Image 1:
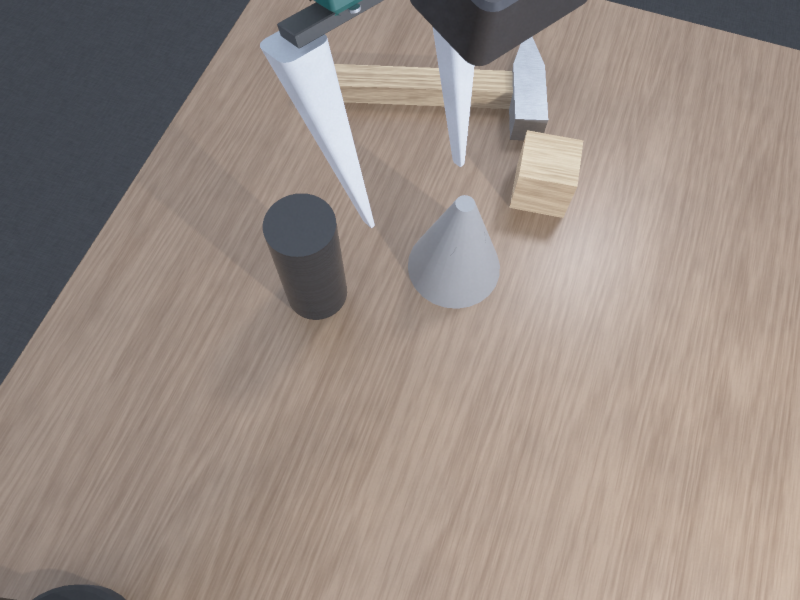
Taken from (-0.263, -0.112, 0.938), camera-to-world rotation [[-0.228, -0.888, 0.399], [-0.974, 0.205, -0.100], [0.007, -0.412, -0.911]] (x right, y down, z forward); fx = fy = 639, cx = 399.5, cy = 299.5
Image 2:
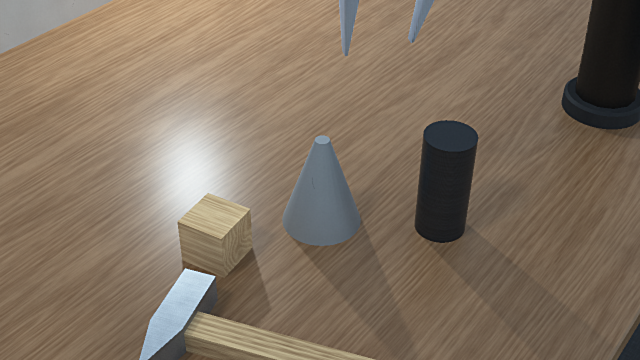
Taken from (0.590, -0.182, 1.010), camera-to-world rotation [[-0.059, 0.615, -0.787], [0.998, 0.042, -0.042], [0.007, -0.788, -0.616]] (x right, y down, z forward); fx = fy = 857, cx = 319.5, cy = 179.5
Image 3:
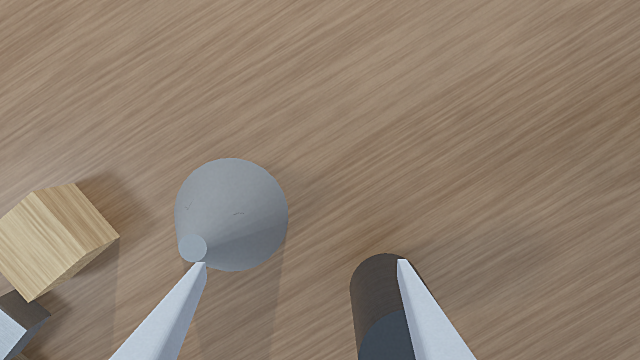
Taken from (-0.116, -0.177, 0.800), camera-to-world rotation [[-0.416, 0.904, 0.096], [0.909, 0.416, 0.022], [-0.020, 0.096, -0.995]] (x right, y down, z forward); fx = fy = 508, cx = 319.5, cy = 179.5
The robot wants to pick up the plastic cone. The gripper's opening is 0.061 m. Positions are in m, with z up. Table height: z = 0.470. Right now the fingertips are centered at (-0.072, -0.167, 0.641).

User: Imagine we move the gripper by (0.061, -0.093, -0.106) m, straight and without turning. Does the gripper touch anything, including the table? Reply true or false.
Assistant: true
